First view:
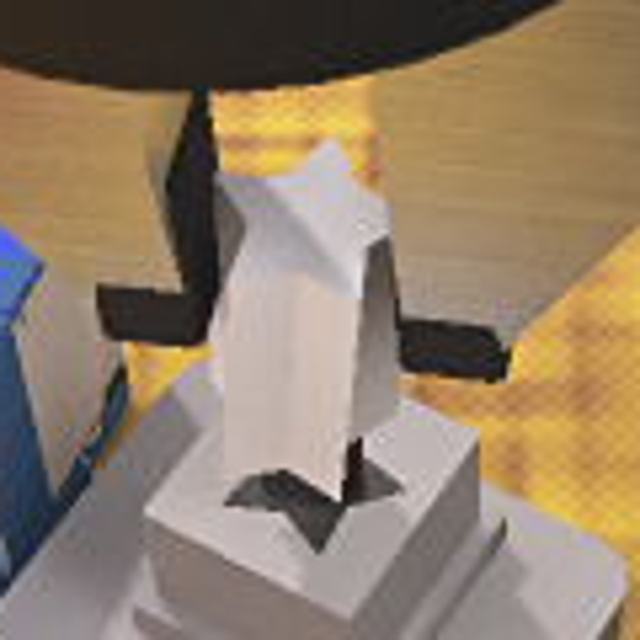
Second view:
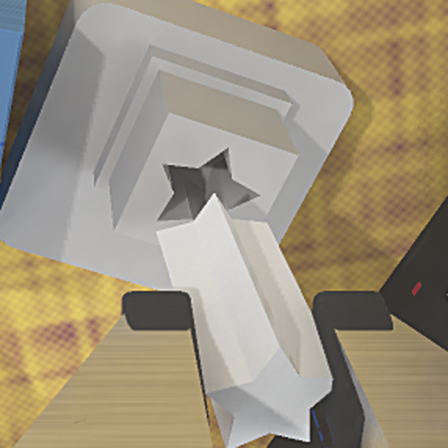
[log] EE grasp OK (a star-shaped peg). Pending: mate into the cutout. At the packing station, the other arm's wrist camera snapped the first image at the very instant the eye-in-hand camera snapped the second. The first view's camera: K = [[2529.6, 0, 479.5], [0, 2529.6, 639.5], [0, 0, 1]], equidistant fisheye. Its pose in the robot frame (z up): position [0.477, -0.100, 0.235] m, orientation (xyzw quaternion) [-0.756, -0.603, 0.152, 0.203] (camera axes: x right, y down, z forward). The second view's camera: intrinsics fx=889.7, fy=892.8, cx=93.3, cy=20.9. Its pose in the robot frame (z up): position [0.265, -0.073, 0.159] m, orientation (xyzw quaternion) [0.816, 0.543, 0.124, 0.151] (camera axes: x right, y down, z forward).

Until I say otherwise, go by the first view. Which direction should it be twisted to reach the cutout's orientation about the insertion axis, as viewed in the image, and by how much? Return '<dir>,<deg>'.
clockwise,21
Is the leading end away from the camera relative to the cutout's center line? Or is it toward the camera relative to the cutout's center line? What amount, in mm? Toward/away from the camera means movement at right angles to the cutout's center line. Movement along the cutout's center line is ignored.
1.4 mm toward
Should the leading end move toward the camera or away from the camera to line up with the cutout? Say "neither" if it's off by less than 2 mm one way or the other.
neither
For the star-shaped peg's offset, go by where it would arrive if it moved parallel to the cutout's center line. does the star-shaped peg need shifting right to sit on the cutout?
yes
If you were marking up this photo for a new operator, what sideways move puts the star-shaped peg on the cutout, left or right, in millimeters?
Right, 1.0 mm
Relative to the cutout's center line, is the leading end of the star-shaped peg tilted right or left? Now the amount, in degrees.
4° left
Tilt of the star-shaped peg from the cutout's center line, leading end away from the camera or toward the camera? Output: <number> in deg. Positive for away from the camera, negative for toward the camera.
3
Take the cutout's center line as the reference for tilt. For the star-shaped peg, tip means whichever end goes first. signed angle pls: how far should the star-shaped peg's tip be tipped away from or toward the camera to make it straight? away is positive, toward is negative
-3°
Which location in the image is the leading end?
[297, 422]
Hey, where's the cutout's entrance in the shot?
[312, 472]
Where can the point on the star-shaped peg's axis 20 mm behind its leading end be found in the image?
[306, 296]
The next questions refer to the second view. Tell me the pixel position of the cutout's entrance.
[204, 194]
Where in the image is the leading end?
[210, 241]
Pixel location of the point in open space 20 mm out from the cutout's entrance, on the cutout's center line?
[226, 273]
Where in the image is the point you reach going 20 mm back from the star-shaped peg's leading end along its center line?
[248, 338]
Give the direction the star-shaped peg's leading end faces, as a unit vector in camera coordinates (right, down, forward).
[-0.13, -0.41, 0.90]
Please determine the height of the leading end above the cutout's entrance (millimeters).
10.5
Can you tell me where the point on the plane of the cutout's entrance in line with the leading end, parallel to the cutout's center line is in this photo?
[200, 202]
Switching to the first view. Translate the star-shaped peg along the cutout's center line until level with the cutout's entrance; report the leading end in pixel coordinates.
[302, 485]
